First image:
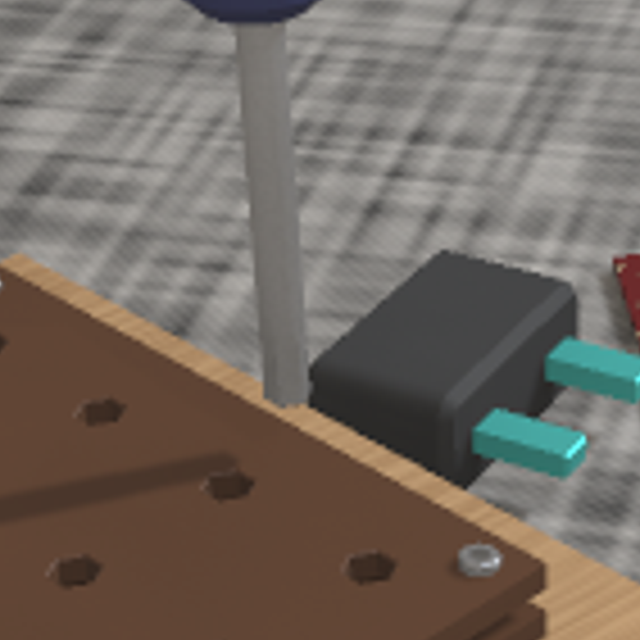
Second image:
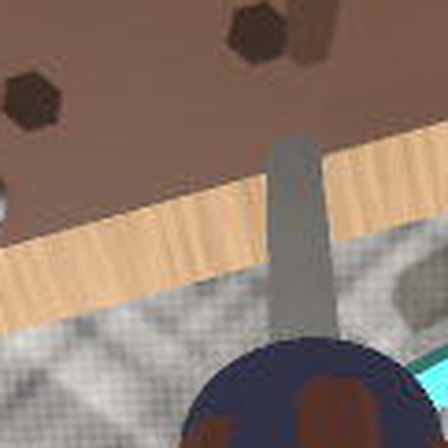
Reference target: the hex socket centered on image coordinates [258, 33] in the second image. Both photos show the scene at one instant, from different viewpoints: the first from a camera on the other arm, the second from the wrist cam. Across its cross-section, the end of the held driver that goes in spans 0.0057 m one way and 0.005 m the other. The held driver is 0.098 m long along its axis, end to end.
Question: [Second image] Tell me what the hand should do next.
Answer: Shift the held driver 3.3 mm to the left and 10.2 mm nearer to the camera. Then push it straight in.
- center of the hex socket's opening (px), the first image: (228, 485)
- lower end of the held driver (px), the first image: (287, 397)
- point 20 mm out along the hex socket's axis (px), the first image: (216, 344)
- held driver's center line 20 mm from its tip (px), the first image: (276, 253)
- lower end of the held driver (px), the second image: (293, 157)
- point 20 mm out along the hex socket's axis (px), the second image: (258, 104)
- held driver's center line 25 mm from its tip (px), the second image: (300, 267)
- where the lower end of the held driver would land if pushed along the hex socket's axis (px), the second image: (292, 129)
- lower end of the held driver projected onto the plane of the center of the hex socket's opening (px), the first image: (291, 448)
